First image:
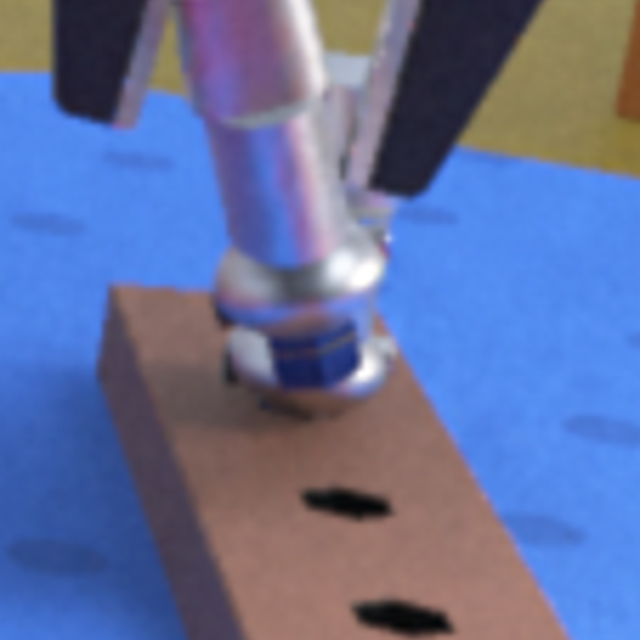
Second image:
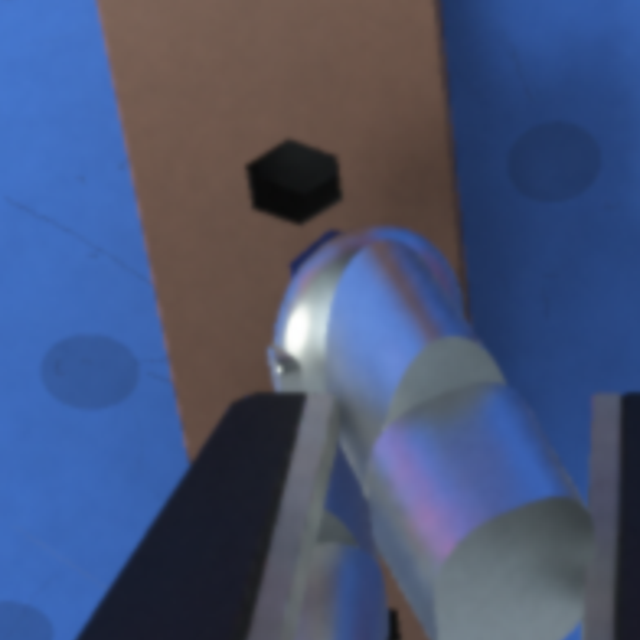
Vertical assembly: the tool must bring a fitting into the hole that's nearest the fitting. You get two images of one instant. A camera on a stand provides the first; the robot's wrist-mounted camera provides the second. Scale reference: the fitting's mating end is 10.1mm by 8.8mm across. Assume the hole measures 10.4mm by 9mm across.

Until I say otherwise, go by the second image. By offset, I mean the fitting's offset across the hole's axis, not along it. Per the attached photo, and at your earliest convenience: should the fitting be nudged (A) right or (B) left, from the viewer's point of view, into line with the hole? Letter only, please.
B
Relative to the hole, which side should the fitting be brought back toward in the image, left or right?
Left
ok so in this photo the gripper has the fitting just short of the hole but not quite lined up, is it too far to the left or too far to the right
too far to the right
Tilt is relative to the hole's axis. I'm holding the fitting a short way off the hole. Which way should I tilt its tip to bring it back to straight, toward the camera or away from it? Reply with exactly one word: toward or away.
toward
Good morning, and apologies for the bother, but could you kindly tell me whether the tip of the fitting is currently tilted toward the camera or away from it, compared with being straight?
Away
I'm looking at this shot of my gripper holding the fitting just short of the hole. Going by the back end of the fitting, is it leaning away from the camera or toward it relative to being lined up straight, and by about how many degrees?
Toward the camera, 5°
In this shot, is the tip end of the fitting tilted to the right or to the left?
It's tilted to the left.
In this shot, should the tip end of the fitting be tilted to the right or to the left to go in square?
It should be tilted to the right.
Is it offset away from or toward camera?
Away
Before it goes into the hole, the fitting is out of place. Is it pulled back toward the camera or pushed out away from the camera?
Pushed out
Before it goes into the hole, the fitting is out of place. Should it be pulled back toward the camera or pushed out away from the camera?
Pulled back
